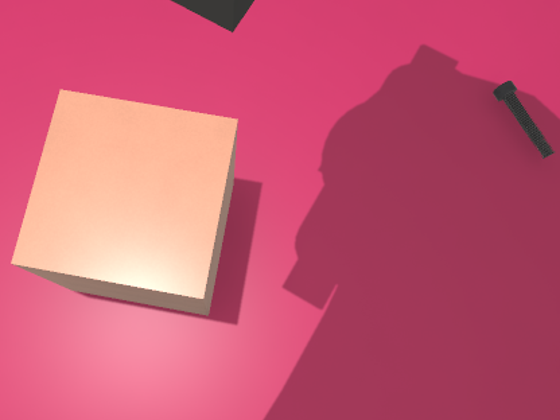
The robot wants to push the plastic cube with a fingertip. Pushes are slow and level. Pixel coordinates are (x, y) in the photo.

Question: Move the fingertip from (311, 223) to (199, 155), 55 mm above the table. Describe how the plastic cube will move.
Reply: It slides, and turns counterclockwise by about 15° (seen from above).
